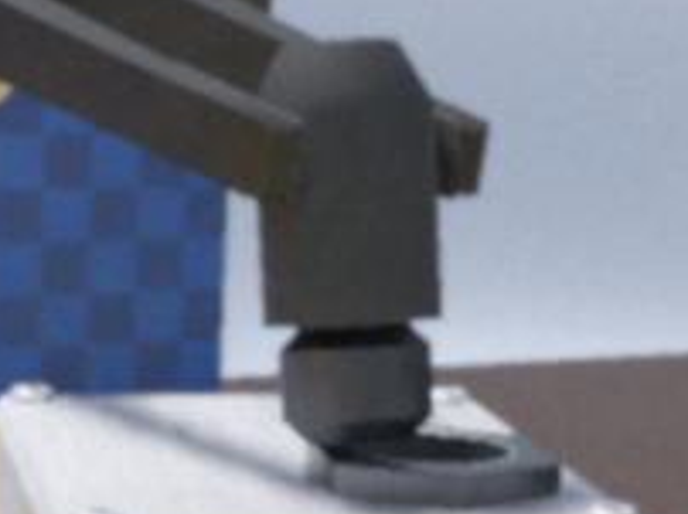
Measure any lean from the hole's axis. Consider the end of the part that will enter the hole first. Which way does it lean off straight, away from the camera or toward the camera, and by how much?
Toward the camera, 7°
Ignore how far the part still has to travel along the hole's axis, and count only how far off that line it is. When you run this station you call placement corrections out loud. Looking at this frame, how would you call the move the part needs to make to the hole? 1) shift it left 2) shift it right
2
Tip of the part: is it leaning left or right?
Right.
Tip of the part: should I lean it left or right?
Left.
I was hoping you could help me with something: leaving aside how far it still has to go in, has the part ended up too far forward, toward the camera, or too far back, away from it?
forward
